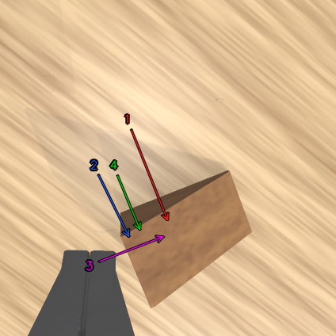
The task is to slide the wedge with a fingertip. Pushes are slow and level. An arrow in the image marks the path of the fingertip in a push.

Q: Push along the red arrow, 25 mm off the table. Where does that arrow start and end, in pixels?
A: From (131, 129) to (167, 219)

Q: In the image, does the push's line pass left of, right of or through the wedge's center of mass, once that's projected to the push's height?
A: Through it

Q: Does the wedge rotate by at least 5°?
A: No.
